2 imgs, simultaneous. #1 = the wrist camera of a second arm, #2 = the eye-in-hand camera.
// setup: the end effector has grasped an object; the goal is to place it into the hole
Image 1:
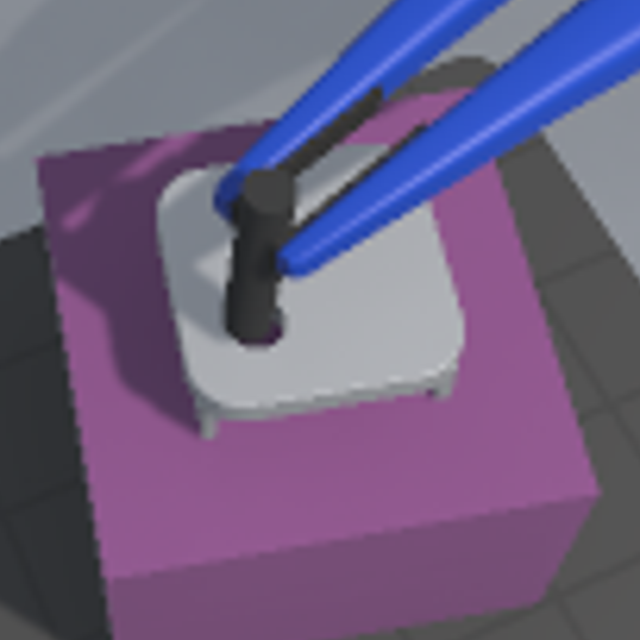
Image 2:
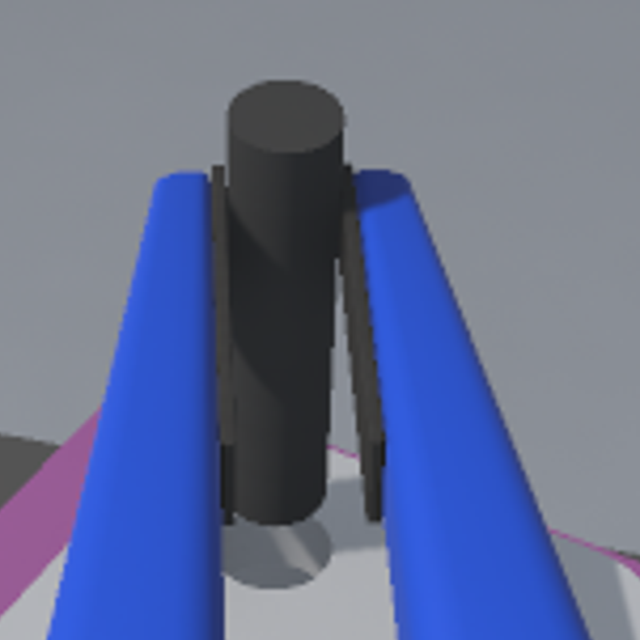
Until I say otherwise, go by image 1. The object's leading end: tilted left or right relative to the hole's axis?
left

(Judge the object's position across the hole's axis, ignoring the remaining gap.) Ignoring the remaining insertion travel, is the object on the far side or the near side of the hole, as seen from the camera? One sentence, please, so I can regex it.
It is on the near side.

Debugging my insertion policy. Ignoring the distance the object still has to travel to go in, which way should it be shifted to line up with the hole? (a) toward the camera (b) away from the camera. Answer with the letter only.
b

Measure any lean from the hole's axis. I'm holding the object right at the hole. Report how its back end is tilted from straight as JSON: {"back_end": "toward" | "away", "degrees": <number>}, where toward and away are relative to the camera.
{"back_end": "away", "degrees": 4}

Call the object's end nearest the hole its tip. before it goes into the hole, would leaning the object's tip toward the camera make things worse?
yes
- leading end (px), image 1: (246, 320)
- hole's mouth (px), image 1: (257, 323)
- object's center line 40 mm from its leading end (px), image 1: (267, 204)
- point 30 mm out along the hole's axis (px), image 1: (263, 249)
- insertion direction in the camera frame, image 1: [0.02, 0.48, 0.88]
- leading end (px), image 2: (274, 487)
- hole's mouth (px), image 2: (272, 547)
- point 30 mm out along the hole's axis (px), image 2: (276, 290)
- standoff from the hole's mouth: 4.9 mm
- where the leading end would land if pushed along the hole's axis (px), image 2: (273, 526)
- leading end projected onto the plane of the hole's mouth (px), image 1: (246, 331)

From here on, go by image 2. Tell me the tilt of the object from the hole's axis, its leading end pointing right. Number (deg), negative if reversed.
-1
